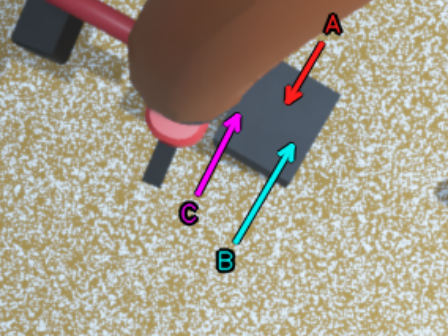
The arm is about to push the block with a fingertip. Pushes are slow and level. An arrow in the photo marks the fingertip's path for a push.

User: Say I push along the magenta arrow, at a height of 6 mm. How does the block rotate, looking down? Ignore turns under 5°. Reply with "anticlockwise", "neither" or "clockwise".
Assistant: clockwise
